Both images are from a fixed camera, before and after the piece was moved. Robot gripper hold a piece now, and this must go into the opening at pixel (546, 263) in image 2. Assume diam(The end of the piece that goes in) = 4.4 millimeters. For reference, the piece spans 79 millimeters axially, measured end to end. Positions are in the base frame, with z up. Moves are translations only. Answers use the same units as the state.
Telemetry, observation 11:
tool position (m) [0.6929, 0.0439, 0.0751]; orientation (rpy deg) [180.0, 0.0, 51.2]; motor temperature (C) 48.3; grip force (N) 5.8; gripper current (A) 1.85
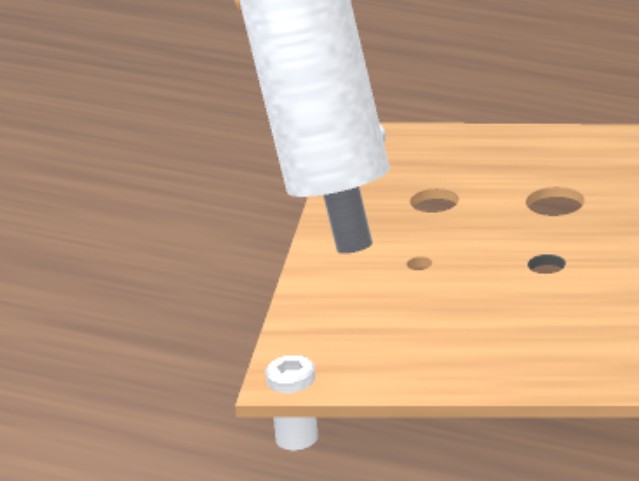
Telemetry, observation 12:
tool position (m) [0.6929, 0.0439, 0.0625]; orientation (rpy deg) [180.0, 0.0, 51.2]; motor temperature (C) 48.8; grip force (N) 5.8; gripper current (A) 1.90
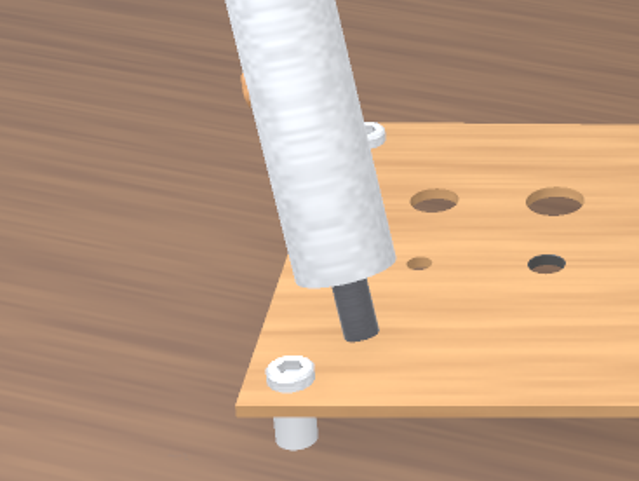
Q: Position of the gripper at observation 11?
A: [0.6929, 0.0439, 0.0751]

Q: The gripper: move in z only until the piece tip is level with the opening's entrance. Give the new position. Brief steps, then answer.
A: Now at [0.6929, 0.0439, 0.0625]
Move by [0.0000, 0.0000, -0.0008]
x: 0.6929 + 0.0000 = 0.6929
y: 0.0439 + 0.0000 = 0.0439
z: 0.0625 - 0.0008 = 0.0617
Answer: [0.6929, 0.0439, 0.0617]

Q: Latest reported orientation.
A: [180.0, 0.0, 51.2]
